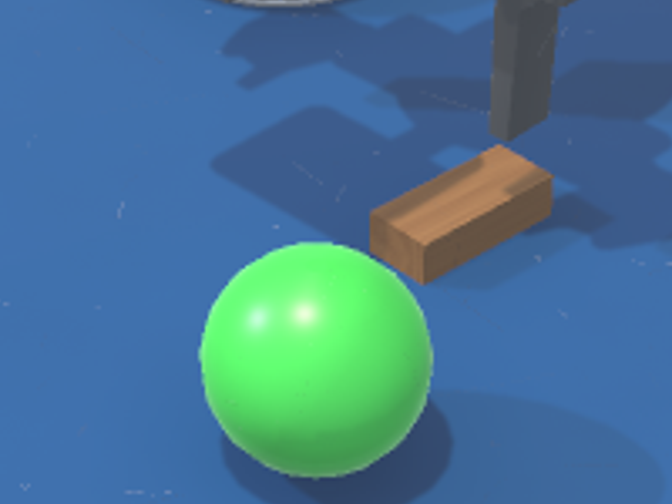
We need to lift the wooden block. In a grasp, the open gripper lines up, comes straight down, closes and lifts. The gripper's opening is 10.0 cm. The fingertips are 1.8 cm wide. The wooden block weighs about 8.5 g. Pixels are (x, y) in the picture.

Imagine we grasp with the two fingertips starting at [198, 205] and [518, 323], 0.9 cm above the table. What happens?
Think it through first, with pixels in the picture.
Way in: clear.
Between the pads: nothing. They close 0.2 cm to the side of it.
Answer: The fingers miss it, and close on air.
